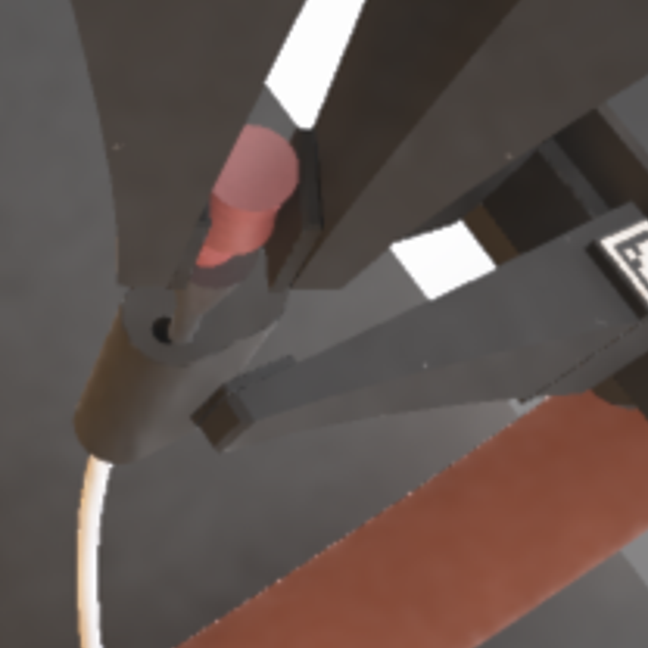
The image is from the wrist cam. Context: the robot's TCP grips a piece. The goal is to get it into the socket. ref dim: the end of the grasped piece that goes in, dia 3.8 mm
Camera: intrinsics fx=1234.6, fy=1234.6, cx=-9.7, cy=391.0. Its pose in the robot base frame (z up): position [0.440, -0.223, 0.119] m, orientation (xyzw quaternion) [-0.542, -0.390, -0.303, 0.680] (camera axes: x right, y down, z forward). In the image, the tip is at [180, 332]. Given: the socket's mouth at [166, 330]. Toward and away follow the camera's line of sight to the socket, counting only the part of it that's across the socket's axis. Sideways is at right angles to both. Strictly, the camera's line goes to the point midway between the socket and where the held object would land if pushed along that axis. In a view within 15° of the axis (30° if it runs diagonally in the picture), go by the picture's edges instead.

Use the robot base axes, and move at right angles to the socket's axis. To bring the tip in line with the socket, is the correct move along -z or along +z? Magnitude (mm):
-z, 1 mm

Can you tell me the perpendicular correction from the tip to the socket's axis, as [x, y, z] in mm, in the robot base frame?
[-1.4, -0.1, -1.5]

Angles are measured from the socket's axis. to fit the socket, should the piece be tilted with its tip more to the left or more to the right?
left

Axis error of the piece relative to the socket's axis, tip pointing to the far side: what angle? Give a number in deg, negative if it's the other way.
7

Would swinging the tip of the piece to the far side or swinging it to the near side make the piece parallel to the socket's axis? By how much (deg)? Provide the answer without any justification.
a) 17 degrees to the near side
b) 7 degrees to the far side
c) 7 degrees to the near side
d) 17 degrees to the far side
c

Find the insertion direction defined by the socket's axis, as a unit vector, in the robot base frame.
[0.07, 0.98, -0.16]

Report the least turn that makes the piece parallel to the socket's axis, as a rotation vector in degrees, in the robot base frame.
[-7, 0, -2]

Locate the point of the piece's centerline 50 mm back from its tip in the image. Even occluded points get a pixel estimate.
[247, 176]

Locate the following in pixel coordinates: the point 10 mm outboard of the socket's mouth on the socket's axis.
[182, 300]

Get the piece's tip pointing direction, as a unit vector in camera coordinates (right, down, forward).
[0.01, 0.28, 0.96]

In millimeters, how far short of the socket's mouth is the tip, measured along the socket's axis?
0 mm

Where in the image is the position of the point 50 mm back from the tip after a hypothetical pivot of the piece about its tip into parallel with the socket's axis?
[289, 139]

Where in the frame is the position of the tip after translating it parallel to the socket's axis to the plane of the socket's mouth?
[180, 333]
